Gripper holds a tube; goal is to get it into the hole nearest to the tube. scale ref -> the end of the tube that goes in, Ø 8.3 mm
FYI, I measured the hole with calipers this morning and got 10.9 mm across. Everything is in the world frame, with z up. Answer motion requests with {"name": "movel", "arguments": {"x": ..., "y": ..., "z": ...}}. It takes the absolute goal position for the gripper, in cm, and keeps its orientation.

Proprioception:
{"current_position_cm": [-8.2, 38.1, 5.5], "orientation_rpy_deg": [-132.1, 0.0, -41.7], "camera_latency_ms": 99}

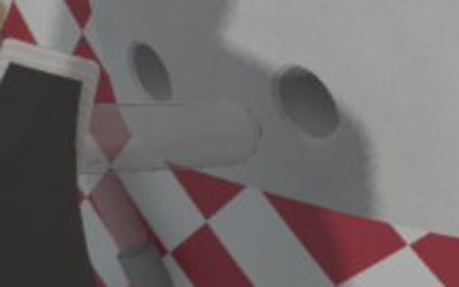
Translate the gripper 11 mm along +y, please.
{"name": "movel", "arguments": {"x": -8.2, "y": 39.2, "z": 5.5}}
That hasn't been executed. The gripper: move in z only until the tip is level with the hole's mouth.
{"name": "movel", "arguments": {"x": -8.2, "y": 38.1, "z": 4.6}}
